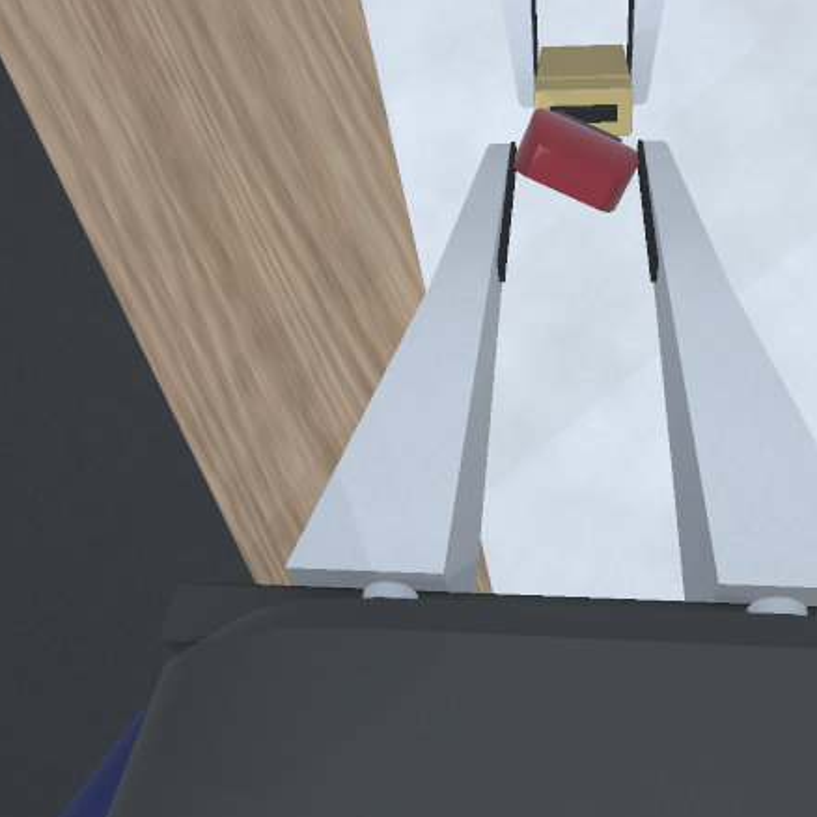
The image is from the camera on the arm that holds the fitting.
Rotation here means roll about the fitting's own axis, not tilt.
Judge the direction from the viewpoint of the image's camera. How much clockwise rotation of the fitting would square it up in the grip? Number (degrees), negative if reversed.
-25
